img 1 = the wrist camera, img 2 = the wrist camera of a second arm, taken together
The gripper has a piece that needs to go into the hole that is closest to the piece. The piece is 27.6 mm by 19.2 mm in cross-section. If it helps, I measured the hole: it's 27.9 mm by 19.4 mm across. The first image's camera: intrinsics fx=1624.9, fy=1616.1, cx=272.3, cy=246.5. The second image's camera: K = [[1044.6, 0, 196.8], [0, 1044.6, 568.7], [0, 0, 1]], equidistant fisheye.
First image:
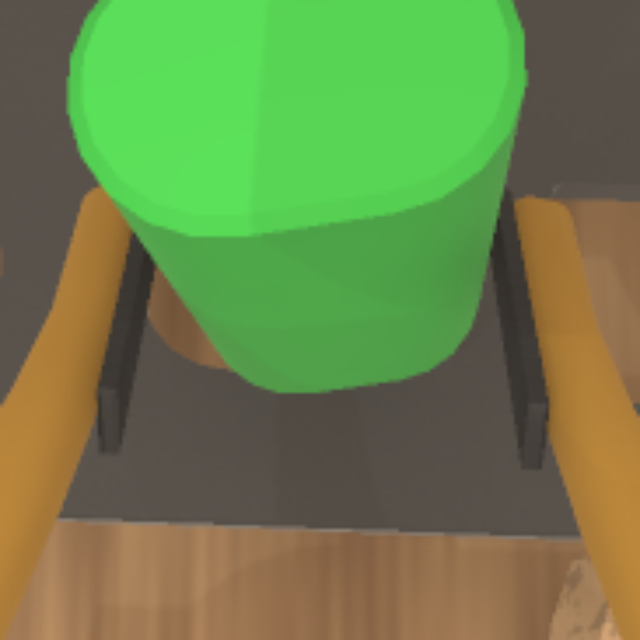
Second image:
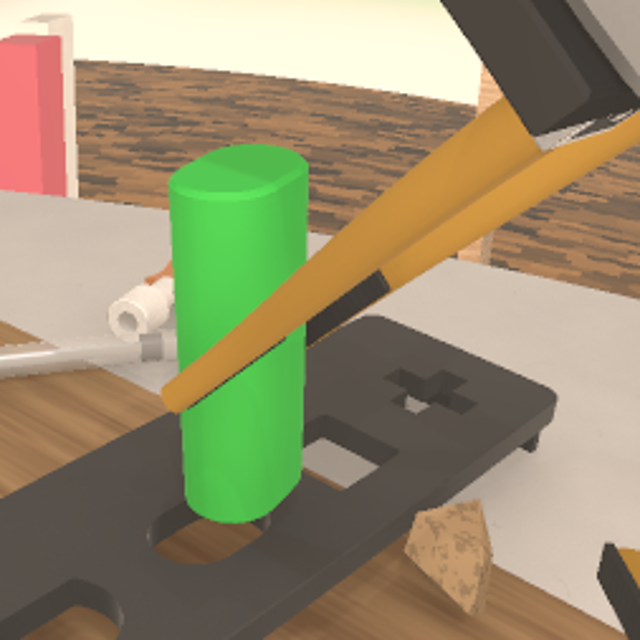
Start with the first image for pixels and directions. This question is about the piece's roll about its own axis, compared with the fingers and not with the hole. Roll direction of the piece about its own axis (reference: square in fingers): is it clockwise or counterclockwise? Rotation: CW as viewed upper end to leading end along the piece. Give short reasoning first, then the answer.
Across its leading end, its midline runs from (216, 313) to (465, 275)
Square in the fingers, that would run from (215, 292) to (467, 297)
So it's rolled about 10° counterclockwise
Final answer: counterclockwise
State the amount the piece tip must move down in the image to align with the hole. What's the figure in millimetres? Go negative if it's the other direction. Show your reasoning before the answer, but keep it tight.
Leading end at (340, 294), hole at (272, 279)
Gap along the axis ≈ 8.0 mm
Pushed straight in, it lands at (338, 309)
Its miss has a component of 29.5 px down in the image
Scale that way ≈ 9.3 px/mm
Offset = 29.5 / 9.3 = 3.2 mm
Final answer: -3.2
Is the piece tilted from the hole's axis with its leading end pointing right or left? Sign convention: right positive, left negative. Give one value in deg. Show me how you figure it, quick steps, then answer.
Leading end at (340, 294)
50 mm back along its center line: (311, 153)
If it were straight, that would be at (357, 159)
The difference has a component of 46.2 px left
At about 14.29 px/mm, that's 46.2 / 14.29 = 3.2 mm
Its upper end leans asin(3.2 / 50) = 4° that way, so its leading end points right
Final answer: 4
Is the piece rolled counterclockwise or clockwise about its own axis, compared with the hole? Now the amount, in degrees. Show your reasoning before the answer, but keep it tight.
Across its leading end, its midline runs from (216, 313) to (465, 275)
Matched to the hole, that would run from (215, 292) to (467, 297)
So it's rolled about 10° counterclockwise
Final answer: counterclockwise, 10°
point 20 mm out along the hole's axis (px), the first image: (268, 237)
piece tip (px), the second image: (244, 485)
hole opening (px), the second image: (209, 525)
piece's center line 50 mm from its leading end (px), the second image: (241, 262)
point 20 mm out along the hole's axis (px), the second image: (211, 444)
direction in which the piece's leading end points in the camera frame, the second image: [0.04, 0.74, 0.67]
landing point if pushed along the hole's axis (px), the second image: (242, 517)
